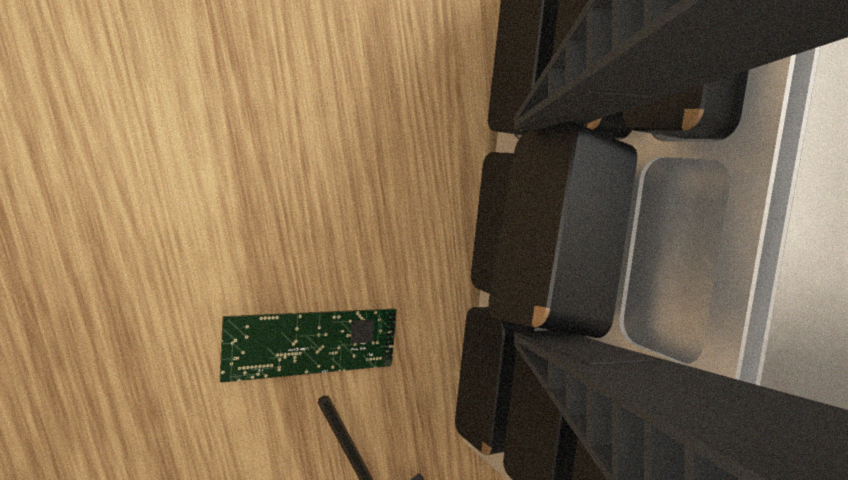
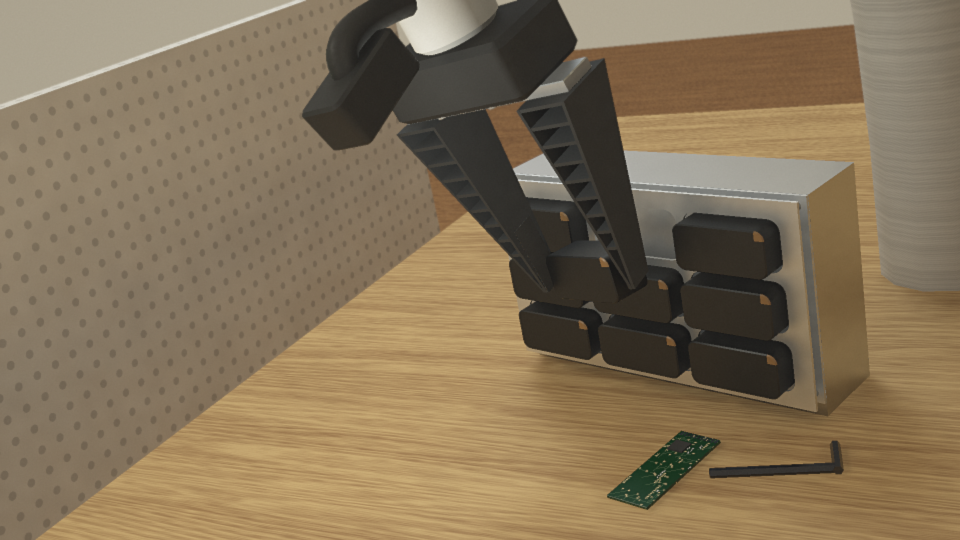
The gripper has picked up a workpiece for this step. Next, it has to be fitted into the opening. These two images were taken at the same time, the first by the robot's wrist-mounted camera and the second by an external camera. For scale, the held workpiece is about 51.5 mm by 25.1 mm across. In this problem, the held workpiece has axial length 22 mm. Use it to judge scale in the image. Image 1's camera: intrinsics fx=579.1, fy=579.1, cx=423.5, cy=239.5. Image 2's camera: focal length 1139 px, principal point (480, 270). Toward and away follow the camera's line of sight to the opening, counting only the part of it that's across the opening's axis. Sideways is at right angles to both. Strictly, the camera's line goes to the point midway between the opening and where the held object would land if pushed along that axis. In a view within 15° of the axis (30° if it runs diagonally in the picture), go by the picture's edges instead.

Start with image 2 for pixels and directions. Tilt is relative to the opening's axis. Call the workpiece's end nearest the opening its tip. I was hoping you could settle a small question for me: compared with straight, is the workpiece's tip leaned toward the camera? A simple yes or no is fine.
Yes
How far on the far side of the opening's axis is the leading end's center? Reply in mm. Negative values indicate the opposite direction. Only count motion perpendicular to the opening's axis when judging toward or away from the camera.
8
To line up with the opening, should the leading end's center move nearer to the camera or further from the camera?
Nearer
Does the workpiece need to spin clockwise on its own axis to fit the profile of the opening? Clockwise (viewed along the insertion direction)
Yes
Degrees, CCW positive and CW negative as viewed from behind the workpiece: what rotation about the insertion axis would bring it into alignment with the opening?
-9°
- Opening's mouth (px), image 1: (669, 257)
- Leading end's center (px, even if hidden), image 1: (591, 240)
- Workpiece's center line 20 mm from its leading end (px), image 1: (534, 224)
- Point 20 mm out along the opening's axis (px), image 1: (617, 257)
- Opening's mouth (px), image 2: (634, 231)
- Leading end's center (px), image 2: (610, 262)
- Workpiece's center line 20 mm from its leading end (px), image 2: (582, 277)
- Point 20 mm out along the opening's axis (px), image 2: (611, 245)
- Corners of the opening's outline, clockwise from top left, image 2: (589, 202), (674, 210), (681, 261), (597, 251)
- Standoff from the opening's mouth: 20 mm
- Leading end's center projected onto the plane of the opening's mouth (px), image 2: (632, 248)
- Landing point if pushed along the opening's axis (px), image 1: (641, 241)
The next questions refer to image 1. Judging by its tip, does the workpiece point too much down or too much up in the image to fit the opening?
down
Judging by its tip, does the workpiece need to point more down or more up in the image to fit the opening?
up
